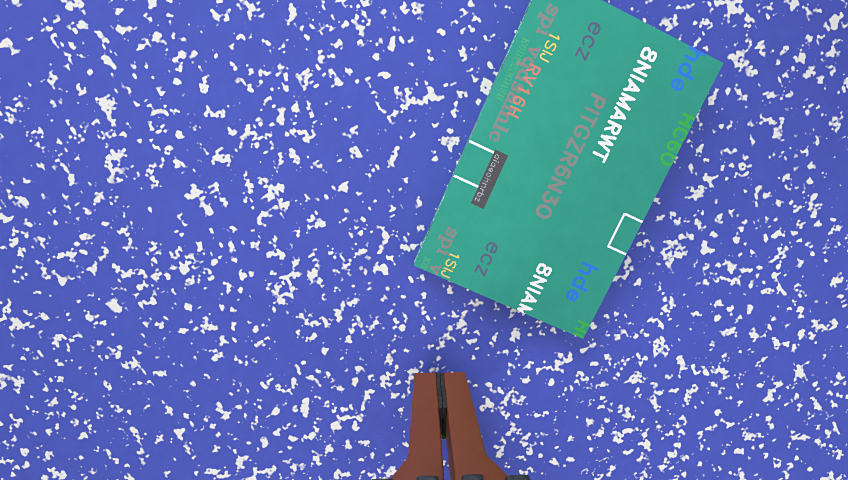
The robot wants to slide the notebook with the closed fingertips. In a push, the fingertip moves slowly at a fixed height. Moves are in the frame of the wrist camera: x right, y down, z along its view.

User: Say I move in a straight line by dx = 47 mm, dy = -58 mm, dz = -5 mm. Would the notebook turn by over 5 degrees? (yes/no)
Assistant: yes
